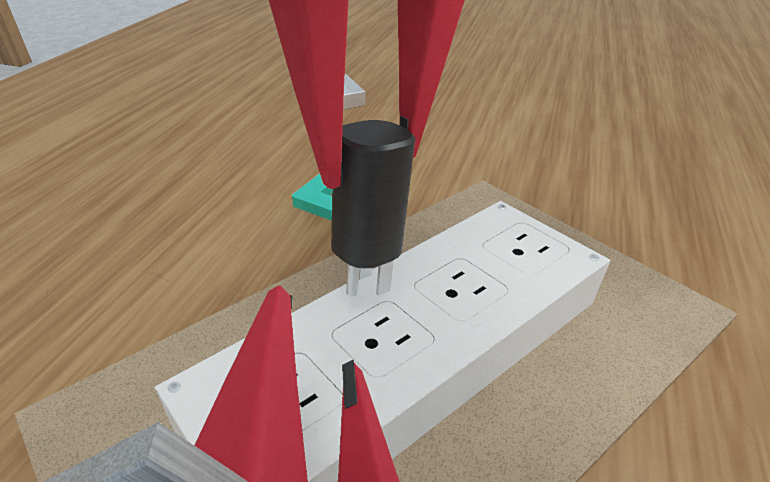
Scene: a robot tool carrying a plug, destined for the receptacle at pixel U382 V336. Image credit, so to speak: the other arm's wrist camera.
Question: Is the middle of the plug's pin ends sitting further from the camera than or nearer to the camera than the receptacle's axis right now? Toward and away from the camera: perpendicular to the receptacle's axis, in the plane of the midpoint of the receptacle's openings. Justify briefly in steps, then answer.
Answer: Bottom at [363, 289], receptacle at [382, 336]
Gap along the axis ≈ 10.6 mm
Pushed straight in, it lands at [363, 307]
Its miss has a component of 28.5 px further from the camera
Scale that way ≈ 1.77 px/mm
Offset = 28.5 / 1.77 = 16.1 mm
Answer: Further
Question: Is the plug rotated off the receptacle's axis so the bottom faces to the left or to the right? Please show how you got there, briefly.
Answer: Bottom at [363, 289]
50 mm back along its center line: [371, 176]
If it were straight, that would be at [364, 182]
The difference has a component of 7.0 px to the right
At about 2.87 px/mm, that's 7.0 / 2.87 = 2.4 mm
Its tail end leans asin(2.4 / 50) = 3° that way, so its bottom points to the left
Answer: Left
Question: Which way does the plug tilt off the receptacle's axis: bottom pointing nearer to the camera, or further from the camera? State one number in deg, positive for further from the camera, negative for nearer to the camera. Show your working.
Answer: If it were straight, the plug would be seen about 47° from end-on
It's seen about 53° from end-on
Its tail end leans 53 - 47 = 6° further from the camera, so its bottom points nearer to the camera
Answer: -6
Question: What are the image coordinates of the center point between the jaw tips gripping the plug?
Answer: [371, 171]
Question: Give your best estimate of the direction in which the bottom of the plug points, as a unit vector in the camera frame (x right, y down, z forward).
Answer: [-0.04, 0.81, 0.59]
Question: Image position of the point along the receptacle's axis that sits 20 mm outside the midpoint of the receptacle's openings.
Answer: [384, 300]
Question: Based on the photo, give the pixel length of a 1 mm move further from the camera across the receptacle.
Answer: 1.9
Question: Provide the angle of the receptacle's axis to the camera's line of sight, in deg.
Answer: 42 degrees
